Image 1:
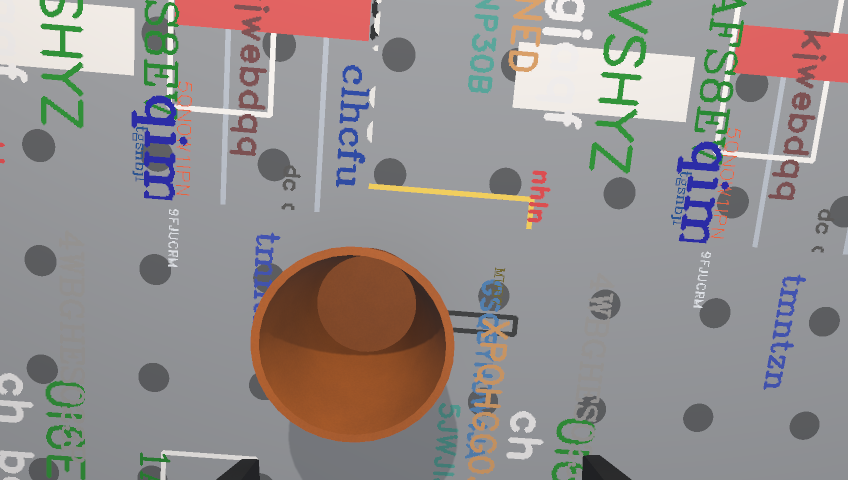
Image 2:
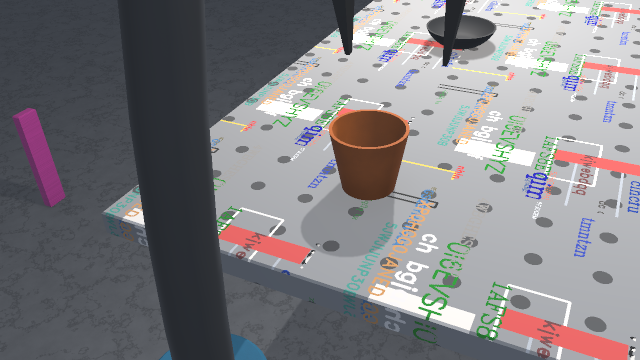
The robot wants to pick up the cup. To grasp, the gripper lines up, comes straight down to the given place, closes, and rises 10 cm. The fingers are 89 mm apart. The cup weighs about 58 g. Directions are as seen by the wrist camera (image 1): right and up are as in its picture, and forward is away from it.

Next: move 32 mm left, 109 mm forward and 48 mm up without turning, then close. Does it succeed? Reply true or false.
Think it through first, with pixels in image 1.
Open fingertips: (255, 273) and (449, 272)
Their height above the table: 38 mm
Way in: clear.
The fingers overlap it by 34 mm from their tips.
Width at the pads: 77 mm
Once gripped, the pads press on it about 20° from head-on.
Weight: about 58 g
Center of mass: (361, 320), 24 mm horizontally from the middle of where it's gripped
The pads can hold that.
Answer: true

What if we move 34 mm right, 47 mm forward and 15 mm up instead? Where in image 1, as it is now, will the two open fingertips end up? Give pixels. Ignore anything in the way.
(393, 377) and (643, 374)

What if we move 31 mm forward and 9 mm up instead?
(284, 409) and (556, 406)

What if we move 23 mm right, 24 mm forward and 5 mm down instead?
(354, 458) and (635, 455)

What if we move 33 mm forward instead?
(287, 433) and (555, 430)

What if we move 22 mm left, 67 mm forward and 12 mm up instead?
(249, 374) and (479, 371)

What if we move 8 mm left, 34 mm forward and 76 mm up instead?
(262, 205) and (530, 203)
